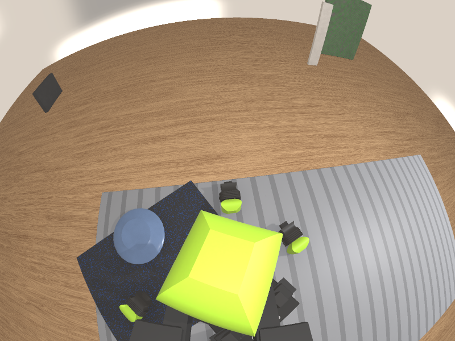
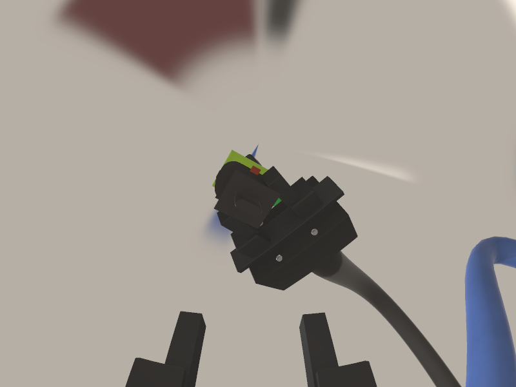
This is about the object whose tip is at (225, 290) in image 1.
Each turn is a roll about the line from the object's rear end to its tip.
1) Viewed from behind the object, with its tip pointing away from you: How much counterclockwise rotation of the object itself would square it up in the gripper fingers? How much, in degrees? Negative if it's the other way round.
+19
